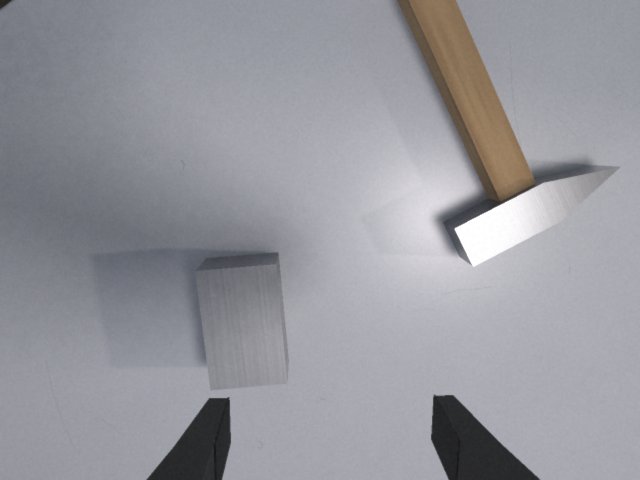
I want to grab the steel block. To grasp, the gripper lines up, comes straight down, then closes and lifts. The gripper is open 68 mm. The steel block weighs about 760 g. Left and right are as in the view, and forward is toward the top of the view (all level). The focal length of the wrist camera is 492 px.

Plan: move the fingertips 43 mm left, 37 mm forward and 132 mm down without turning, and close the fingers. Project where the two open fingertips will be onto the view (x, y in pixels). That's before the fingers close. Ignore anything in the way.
[186, 238] and [303, 238]

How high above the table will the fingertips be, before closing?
11 mm

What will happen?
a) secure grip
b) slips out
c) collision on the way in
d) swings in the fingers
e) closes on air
e

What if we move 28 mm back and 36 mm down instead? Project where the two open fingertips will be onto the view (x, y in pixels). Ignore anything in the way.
[245, 434] and [407, 432]

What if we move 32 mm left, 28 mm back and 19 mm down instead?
[154, 461] and [333, 458]

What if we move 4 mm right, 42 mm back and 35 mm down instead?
[255, 465] and [415, 462]

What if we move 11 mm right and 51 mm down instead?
[271, 355] and [425, 353]

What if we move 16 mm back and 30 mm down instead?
[242, 416] and [411, 413]

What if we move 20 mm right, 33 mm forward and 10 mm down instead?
[288, 314] and [484, 313]

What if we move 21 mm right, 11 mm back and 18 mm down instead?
[295, 420] and [474, 417]

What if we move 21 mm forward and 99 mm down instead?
[256, 279] and [385, 279]
